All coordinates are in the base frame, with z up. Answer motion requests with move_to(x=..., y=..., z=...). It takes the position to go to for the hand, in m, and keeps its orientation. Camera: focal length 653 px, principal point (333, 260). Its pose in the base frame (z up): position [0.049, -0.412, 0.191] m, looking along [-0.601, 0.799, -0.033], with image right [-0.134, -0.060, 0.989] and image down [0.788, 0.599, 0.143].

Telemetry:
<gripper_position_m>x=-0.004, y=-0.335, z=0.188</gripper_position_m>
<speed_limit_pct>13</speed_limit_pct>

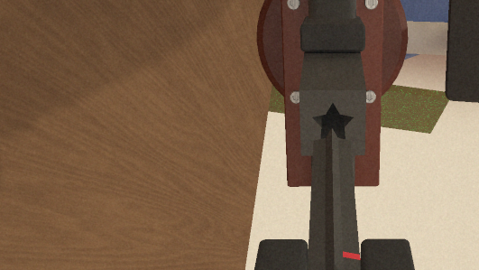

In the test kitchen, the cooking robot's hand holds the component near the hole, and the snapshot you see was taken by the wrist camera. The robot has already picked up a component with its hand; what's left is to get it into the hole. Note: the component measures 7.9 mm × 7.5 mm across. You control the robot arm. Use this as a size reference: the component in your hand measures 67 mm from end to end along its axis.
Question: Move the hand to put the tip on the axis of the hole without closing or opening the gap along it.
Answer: move_to(x=-0.004, y=-0.335, z=0.188)
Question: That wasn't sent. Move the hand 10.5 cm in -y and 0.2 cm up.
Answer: move_to(x=-0.004, y=-0.440, z=0.190)
